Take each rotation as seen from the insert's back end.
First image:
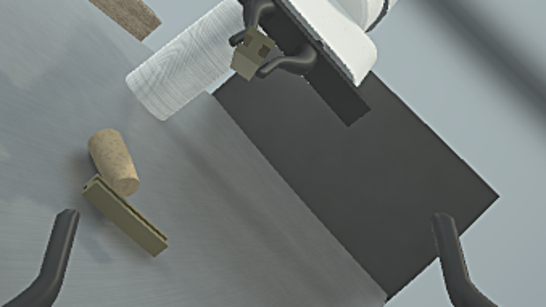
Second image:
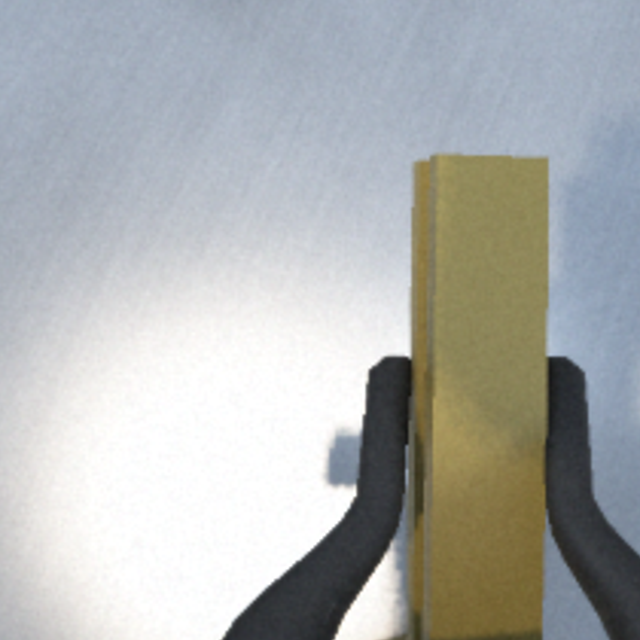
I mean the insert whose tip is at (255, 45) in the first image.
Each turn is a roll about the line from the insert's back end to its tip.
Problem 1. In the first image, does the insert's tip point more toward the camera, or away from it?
toward

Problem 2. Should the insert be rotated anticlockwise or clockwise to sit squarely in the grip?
anticlockwise

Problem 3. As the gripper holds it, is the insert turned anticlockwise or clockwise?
clockwise
